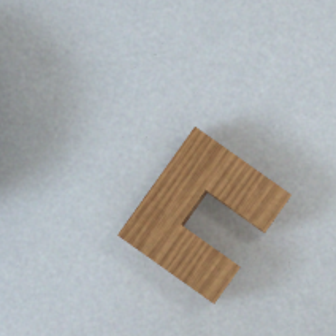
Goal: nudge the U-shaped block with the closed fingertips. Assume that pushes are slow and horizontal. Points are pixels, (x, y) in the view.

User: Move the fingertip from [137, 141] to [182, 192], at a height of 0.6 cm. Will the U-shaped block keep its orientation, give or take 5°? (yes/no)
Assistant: yes
